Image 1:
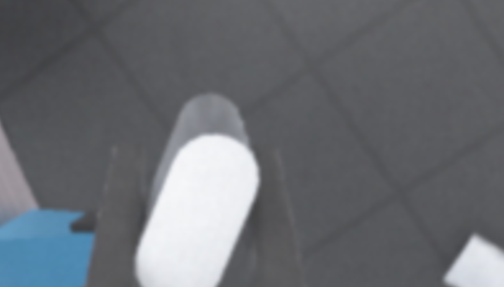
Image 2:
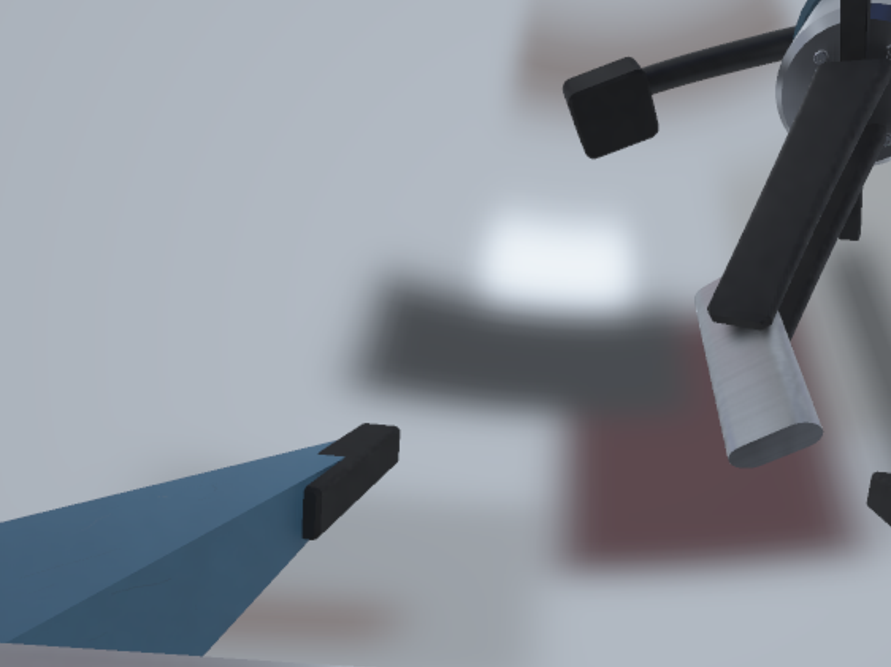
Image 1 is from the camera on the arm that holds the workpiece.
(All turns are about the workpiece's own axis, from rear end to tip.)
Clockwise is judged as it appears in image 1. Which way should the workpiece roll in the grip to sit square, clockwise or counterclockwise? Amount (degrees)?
Counterclockwise, 21 deg
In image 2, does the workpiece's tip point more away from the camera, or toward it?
Toward
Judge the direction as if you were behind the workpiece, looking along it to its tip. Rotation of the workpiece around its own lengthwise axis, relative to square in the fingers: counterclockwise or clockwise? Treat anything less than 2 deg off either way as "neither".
Clockwise
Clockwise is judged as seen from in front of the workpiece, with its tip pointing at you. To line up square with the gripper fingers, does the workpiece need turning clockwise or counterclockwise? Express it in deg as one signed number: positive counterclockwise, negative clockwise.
-21
